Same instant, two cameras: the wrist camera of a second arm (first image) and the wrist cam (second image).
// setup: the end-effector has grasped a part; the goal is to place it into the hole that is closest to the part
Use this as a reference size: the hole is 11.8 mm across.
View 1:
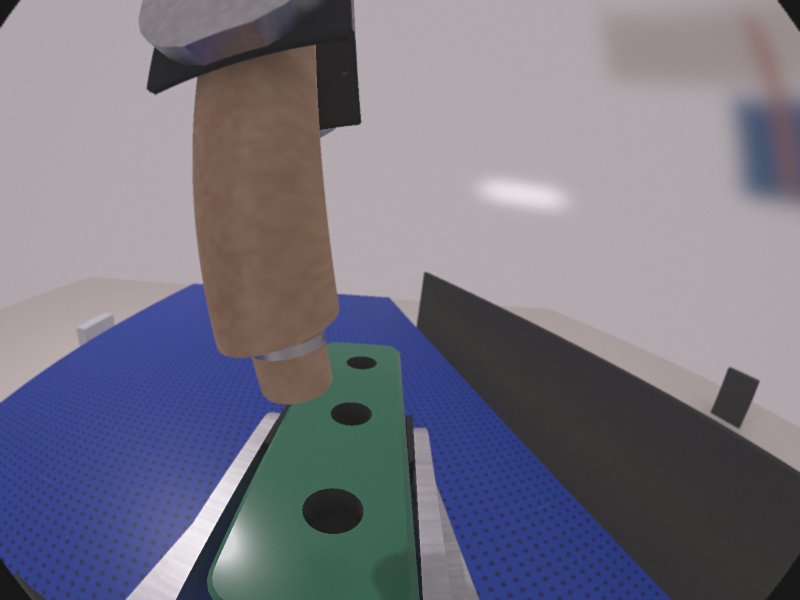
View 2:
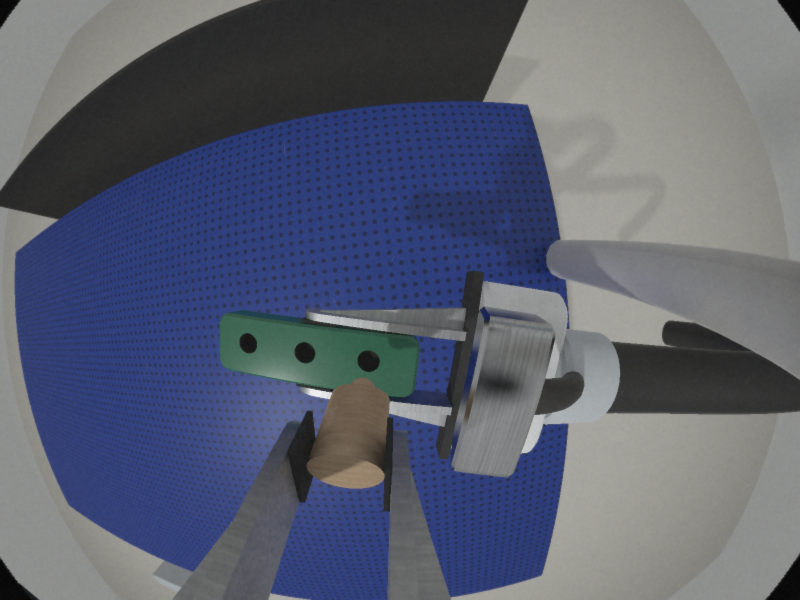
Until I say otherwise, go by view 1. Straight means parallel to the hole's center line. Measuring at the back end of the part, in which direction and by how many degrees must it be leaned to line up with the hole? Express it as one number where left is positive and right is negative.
-9°
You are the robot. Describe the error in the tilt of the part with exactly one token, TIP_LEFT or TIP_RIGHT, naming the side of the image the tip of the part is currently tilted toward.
TIP_RIGHT
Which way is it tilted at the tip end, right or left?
right
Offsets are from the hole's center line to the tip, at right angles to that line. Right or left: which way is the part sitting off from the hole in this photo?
left
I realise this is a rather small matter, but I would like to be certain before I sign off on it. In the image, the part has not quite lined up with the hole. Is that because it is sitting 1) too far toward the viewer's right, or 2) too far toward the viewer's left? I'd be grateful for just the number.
2
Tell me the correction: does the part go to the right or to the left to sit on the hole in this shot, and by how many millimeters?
To the right, 3.6 millimeters
